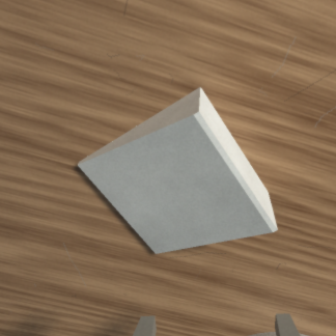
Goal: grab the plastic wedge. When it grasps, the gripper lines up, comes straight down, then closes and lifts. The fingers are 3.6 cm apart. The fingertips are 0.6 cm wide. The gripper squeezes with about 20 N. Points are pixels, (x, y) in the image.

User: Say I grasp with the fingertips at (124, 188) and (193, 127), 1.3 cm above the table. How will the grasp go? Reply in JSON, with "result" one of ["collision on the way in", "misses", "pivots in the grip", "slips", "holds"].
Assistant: {"result": "collision on the way in"}
